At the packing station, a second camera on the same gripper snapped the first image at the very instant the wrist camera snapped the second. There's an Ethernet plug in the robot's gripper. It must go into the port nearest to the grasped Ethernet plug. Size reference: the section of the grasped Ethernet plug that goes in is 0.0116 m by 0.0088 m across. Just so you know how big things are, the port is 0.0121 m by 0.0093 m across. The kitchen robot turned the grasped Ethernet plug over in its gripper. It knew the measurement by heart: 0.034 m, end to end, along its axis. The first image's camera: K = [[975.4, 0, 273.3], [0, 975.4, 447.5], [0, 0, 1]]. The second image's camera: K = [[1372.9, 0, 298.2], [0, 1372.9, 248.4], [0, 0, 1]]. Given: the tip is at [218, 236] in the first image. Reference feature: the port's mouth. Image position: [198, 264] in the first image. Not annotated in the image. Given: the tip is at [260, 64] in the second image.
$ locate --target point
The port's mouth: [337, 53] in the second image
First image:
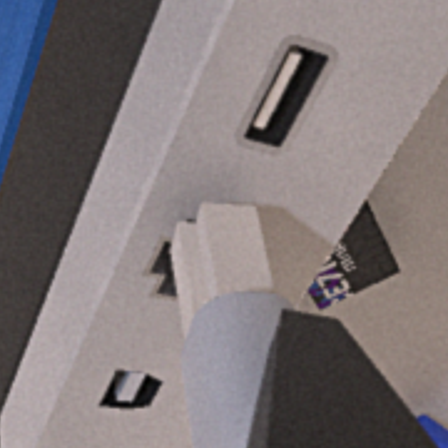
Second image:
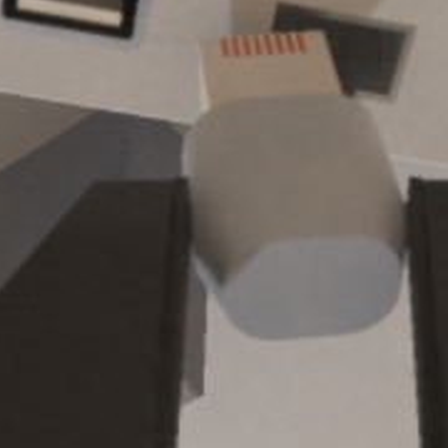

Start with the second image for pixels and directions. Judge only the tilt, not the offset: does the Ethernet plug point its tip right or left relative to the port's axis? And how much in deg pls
6 degrees left
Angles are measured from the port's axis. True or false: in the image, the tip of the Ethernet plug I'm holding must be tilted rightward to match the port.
True
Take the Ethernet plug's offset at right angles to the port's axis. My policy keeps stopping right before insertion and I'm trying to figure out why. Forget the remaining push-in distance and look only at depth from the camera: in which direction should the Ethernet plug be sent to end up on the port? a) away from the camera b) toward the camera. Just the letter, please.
a
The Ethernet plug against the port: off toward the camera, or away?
toward the camera
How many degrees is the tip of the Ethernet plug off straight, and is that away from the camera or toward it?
2°, toward the camera
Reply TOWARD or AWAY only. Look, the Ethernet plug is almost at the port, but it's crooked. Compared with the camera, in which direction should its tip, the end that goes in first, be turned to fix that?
AWAY
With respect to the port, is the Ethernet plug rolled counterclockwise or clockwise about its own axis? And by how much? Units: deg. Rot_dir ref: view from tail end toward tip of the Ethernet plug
12 degrees counterclockwise
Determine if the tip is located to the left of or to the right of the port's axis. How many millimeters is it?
7.3 mm left
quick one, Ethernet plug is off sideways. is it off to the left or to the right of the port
to the left
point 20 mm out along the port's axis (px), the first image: [229, 382]
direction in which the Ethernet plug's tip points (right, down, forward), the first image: [-0.17, -0.86, 0.48]
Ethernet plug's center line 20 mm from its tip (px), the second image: [288, 185]
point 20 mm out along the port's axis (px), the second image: [349, 166]
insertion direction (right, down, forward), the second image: [-0.03, -0.59, 0.81]
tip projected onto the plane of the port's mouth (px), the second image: [260, 49]
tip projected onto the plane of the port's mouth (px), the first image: [213, 220]
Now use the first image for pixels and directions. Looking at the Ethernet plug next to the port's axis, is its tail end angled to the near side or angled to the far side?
far side
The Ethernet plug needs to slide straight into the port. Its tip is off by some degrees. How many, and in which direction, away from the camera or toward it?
5 degrees, toward the camera.
